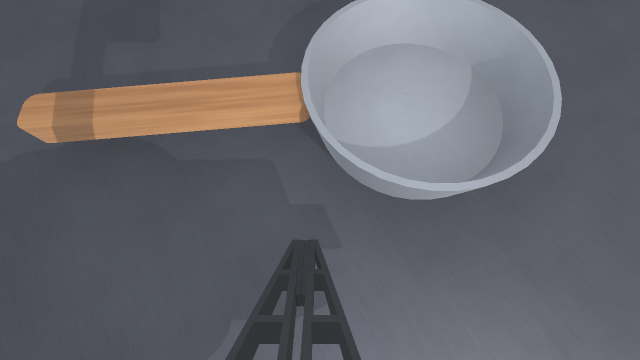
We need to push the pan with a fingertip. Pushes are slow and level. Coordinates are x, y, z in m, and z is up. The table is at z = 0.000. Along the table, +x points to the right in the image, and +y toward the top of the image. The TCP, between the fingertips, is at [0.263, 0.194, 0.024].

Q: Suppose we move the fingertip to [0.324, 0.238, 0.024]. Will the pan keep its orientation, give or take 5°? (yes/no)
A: no
